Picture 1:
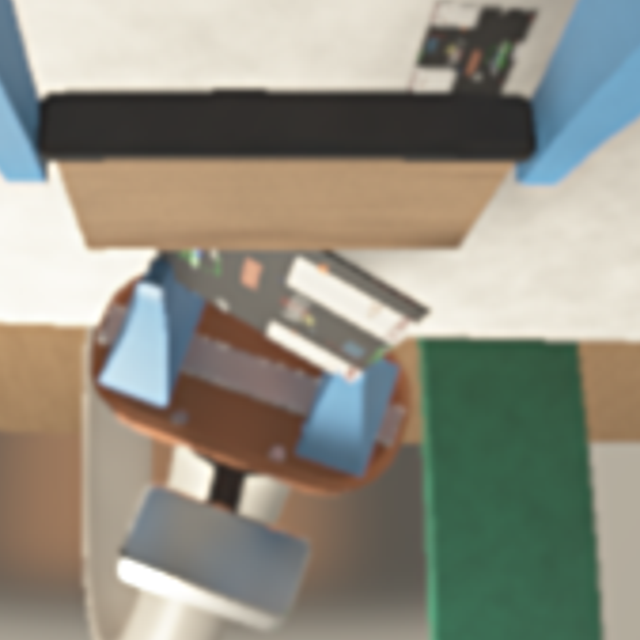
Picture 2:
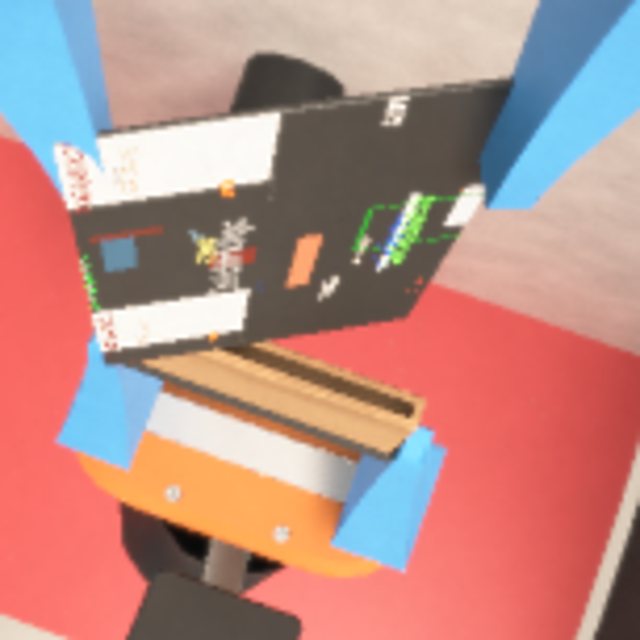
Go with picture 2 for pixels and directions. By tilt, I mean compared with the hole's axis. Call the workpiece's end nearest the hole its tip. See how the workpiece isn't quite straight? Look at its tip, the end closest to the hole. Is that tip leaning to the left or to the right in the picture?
Left

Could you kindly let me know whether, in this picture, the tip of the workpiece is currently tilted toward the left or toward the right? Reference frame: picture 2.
The tip is tilted toward the left.

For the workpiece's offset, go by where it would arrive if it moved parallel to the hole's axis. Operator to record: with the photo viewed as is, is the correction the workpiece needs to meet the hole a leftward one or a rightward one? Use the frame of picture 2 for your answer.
Rightward

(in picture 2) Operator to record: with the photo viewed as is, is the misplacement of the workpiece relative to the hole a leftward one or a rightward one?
Leftward

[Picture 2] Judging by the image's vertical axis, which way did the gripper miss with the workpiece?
Up

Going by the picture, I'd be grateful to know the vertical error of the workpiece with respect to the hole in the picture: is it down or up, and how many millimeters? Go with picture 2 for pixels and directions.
Up, 2.5 mm

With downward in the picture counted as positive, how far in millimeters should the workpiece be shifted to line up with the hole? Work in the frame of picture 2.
+2.5 mm

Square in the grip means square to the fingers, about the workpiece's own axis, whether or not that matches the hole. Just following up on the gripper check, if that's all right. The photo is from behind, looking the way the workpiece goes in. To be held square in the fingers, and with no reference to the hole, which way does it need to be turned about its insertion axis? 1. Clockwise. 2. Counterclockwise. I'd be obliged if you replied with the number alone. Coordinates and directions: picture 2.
1

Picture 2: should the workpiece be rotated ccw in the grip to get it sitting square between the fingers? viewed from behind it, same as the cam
no

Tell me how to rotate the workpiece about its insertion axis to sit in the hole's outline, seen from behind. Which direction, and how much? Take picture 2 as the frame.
Clockwise, 30 degrees

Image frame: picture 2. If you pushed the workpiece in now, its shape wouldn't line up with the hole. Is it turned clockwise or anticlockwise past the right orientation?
It's turned anticlockwise past it.

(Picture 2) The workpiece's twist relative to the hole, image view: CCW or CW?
CCW

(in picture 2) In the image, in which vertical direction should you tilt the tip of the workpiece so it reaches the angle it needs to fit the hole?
Up

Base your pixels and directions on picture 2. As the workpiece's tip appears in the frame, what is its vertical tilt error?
Tip tilted down

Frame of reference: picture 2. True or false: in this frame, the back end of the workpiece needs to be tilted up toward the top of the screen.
False
